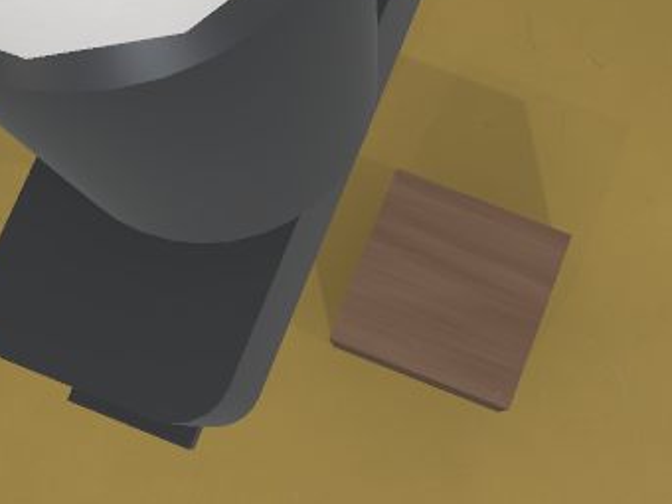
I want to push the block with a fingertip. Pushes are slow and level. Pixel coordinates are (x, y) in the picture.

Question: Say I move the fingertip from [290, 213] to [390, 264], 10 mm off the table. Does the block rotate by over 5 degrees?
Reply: No.

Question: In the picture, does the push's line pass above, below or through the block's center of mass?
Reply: Through it

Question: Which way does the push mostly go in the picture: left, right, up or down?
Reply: right
